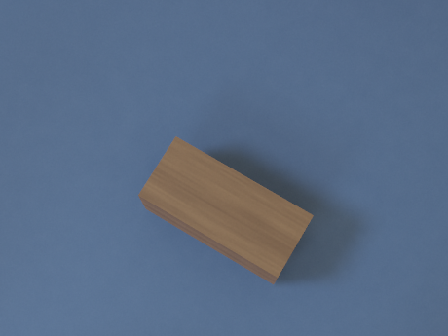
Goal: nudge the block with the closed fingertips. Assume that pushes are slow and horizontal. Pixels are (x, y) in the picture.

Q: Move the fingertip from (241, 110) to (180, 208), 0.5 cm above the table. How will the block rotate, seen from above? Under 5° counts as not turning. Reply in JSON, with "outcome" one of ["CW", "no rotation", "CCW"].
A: {"outcome": "CCW"}
